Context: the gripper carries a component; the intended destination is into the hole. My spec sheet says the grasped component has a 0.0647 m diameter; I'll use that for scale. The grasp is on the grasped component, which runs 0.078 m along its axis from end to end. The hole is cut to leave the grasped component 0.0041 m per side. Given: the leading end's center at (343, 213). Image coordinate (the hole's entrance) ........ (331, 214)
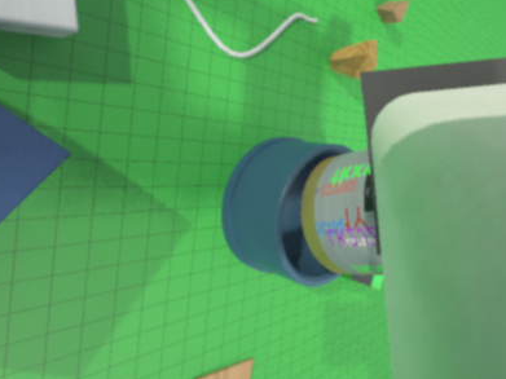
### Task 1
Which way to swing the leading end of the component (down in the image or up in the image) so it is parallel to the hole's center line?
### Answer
Up
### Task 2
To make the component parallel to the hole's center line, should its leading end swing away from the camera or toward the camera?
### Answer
Toward
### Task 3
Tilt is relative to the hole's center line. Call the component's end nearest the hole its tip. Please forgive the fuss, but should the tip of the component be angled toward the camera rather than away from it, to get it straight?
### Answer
Yes
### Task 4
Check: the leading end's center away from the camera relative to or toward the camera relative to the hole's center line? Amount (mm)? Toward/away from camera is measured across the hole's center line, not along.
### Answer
2 mm toward
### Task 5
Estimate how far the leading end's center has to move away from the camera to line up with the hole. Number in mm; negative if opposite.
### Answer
+2
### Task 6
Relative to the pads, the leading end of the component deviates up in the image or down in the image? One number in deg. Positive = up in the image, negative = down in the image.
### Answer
-15
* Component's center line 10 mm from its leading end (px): (356, 212)
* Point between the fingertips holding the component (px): (397, 200)
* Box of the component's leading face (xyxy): [301, 161, 377, 269]
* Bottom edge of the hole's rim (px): (316, 278)
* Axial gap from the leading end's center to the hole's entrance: 10 mm
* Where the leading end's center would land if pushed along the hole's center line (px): (330, 210)
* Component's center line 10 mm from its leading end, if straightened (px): (357, 216)
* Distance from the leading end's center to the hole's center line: 3 mm
